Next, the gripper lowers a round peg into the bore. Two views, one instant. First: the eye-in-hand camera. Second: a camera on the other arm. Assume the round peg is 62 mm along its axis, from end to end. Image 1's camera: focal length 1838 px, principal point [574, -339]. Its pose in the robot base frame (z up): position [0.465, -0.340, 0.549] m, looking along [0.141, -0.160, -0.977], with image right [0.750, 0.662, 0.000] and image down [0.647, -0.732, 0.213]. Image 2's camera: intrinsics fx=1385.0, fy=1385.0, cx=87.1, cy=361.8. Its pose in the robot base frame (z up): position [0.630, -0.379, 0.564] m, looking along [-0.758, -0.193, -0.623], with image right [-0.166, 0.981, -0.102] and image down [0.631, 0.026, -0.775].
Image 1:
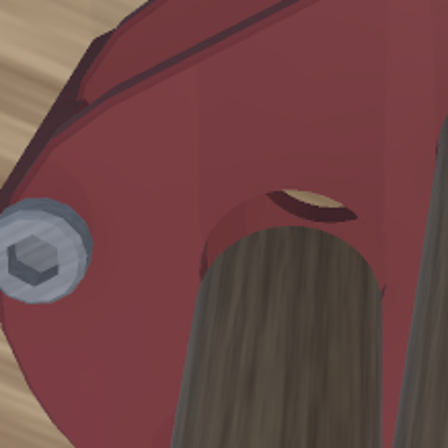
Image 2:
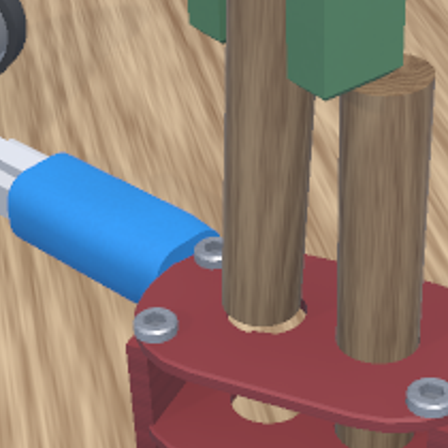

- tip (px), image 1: [289, 309]
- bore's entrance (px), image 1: [292, 275]
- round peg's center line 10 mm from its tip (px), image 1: [279, 426]
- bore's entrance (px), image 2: [266, 309]
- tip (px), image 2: [261, 300]
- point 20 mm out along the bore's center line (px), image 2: [262, 173]
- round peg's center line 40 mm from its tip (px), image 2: [273, 15]
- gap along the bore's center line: 0.0020 m
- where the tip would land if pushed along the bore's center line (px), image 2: [261, 312]
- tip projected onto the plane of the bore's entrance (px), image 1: [294, 289]

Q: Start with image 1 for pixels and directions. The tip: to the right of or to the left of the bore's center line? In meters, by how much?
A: right, 0.0003 m

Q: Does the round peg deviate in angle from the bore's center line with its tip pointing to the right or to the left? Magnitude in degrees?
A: left, 6°

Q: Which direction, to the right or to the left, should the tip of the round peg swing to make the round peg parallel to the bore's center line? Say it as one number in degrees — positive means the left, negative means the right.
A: -6

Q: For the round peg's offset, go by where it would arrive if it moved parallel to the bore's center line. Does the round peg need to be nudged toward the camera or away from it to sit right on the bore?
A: Toward it

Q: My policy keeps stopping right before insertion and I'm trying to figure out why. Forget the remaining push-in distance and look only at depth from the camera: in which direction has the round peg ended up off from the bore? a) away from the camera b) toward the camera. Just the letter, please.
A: a
